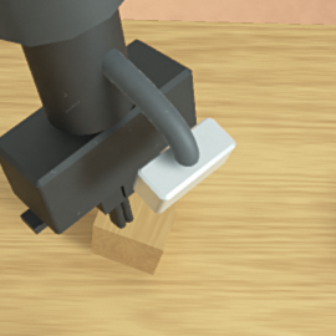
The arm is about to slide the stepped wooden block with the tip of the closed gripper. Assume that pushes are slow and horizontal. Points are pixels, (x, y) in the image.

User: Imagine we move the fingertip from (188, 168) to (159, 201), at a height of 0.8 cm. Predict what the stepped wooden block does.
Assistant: It slides along with almost no turn.
